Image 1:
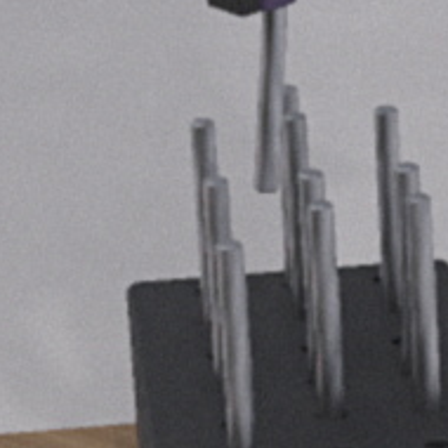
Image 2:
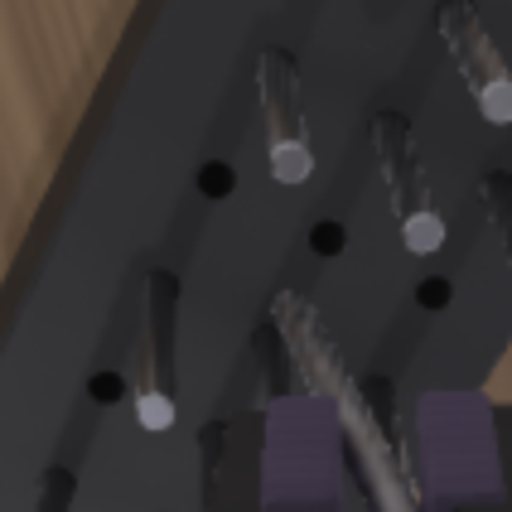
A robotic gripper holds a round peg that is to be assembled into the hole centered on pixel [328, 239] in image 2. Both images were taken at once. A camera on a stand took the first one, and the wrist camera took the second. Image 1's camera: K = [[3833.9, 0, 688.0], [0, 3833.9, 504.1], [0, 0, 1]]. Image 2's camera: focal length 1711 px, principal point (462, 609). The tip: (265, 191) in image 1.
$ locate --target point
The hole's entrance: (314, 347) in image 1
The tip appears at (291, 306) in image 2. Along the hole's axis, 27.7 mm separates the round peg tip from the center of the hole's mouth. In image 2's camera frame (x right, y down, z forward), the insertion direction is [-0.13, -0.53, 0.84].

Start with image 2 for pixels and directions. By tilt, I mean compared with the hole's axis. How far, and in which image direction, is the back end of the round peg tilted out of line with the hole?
8° to the right
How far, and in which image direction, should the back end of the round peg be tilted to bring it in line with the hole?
8° to the left
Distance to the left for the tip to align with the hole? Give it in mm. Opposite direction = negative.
-5.4
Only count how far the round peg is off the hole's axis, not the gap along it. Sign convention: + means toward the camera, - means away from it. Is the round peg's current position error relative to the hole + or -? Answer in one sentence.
The error is +.
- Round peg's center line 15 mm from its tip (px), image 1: (270, 100)
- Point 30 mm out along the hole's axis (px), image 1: (304, 174)
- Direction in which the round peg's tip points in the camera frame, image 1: [-0.08, 0.95, 0.31]
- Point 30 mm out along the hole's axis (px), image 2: (347, 337)
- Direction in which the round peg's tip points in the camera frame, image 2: [-0.27, -0.51, 0.82]
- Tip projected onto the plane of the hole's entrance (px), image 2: (280, 218)
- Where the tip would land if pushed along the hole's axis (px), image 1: (275, 351)
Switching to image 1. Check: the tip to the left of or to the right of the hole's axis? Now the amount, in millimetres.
6.3 mm left
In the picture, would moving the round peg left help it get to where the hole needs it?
No
